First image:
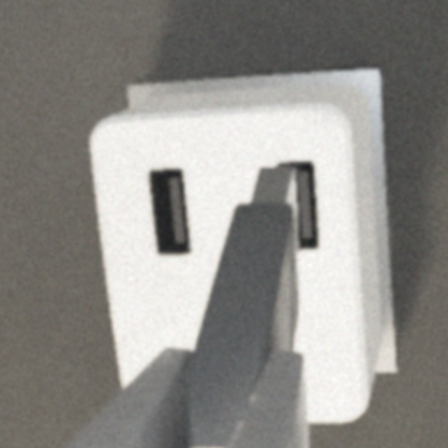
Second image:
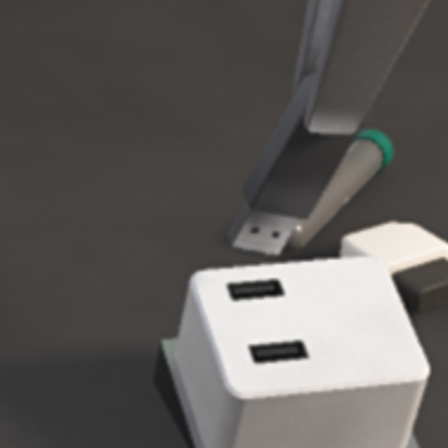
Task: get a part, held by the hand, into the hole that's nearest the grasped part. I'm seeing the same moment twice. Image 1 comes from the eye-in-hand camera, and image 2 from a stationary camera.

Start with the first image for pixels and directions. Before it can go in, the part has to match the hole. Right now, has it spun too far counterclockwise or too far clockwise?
clockwise
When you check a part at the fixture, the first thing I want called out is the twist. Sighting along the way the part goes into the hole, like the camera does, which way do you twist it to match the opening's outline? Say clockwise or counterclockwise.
counterclockwise
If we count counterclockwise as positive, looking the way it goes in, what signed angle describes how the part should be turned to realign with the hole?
4°
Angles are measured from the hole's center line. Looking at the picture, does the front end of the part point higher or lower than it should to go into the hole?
higher
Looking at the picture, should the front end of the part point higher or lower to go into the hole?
lower
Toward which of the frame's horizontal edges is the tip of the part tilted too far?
Toward the top edge
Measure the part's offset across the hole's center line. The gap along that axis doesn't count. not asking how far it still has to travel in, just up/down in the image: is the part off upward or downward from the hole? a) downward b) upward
b
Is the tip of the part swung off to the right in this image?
No.
